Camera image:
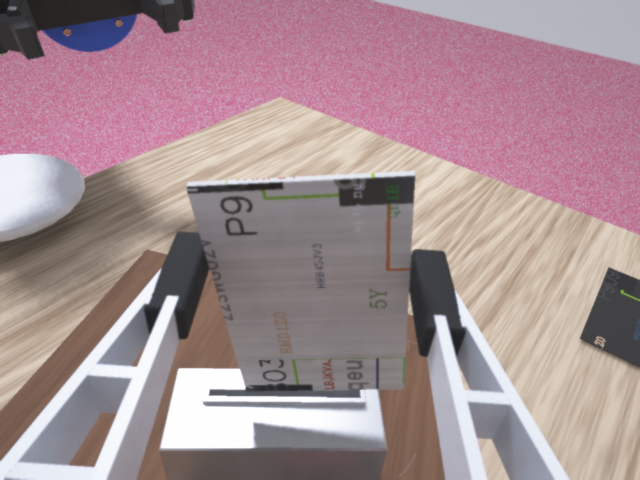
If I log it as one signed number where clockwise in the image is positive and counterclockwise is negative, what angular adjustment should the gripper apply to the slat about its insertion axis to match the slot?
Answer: -4°
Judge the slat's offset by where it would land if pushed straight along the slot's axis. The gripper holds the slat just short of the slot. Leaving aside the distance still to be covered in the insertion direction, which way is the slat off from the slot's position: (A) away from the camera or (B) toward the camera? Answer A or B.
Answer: B
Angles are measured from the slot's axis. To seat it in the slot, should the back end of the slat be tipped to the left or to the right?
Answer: right
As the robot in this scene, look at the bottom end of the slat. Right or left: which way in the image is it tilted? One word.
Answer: right
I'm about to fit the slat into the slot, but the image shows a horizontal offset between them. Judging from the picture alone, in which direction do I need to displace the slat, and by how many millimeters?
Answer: Left, 14.7 mm.
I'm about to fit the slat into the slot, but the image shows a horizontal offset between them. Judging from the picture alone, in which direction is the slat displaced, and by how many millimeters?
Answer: Right, 14.7 mm.
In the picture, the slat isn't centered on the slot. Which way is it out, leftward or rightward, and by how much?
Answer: Rightward, 14.7 mm
